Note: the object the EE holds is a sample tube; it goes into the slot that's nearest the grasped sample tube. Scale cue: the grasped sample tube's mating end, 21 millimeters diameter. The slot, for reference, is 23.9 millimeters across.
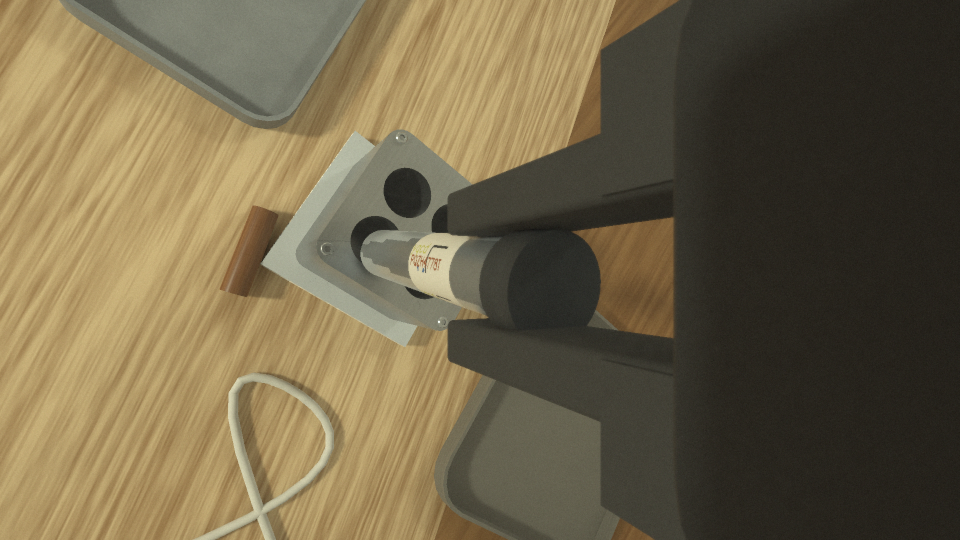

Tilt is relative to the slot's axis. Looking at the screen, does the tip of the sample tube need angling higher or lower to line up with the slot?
Lower
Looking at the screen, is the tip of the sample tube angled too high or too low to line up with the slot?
Too high
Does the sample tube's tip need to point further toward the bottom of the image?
Yes
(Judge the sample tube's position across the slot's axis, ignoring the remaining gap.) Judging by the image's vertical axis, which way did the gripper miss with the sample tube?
Down
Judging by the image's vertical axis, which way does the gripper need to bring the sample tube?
Up
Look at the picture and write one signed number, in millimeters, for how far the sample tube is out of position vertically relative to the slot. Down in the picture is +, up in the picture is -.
+5.6 mm
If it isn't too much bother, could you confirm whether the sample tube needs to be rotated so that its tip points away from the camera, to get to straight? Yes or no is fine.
No
